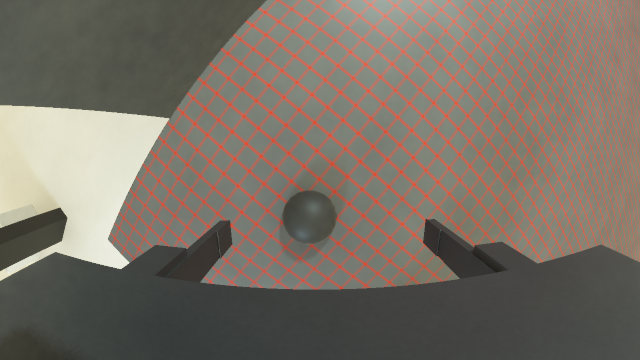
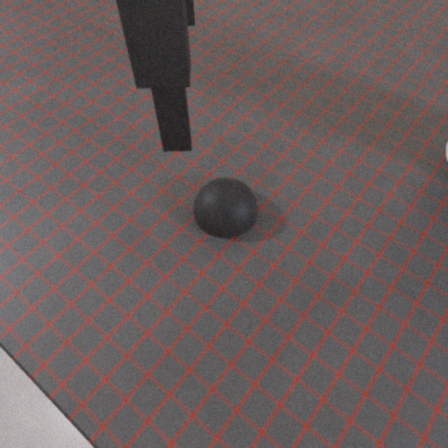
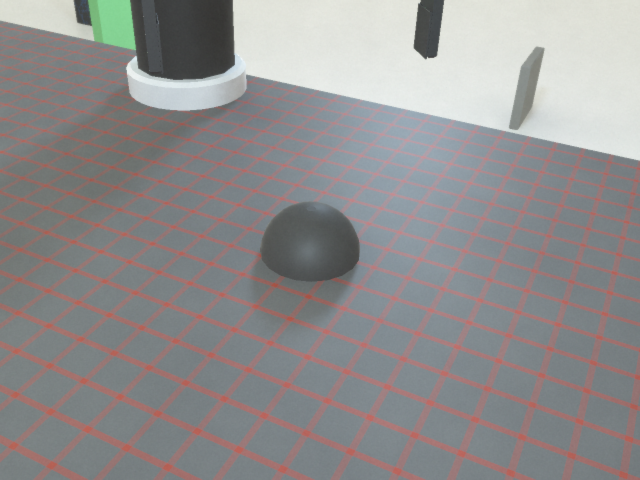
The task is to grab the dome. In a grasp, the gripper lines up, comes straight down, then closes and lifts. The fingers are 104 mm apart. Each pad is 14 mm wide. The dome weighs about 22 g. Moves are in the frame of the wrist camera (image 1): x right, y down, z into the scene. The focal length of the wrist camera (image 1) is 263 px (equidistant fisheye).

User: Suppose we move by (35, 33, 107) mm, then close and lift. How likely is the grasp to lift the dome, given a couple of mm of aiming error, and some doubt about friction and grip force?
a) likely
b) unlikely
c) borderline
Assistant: b
